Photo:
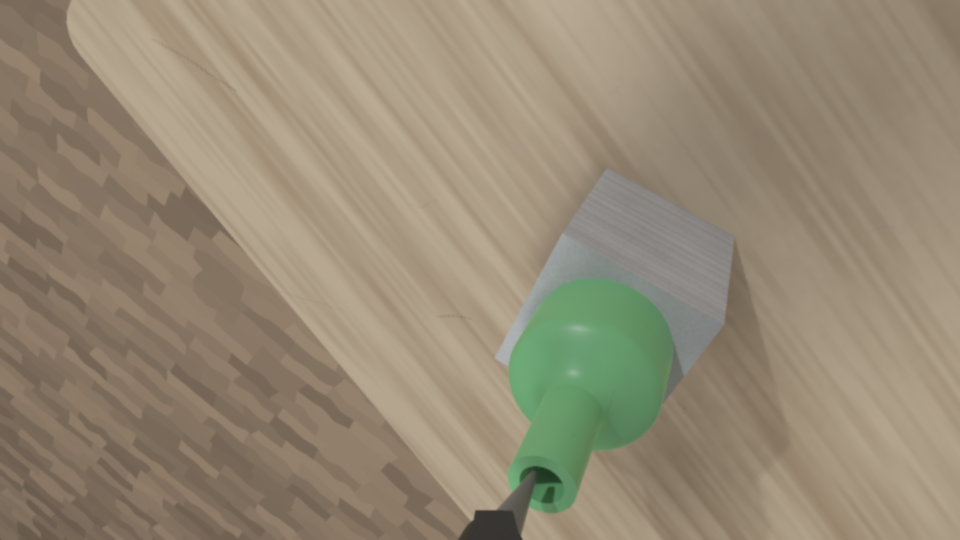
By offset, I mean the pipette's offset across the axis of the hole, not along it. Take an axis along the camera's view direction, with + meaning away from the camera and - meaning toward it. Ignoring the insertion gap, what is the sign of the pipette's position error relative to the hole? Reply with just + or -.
-

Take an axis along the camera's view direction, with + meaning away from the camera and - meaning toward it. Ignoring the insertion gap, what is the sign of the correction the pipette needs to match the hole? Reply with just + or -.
+

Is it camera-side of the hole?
Yes.

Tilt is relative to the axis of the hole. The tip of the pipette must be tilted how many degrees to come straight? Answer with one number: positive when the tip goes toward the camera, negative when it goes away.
+12°

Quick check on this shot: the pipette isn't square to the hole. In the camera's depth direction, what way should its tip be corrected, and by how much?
Toward the camera, 12°

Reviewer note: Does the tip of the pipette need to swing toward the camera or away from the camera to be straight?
The tip needs to swing 12° toward the camera.

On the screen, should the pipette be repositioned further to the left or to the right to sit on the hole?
It should be repositioned further to the right.
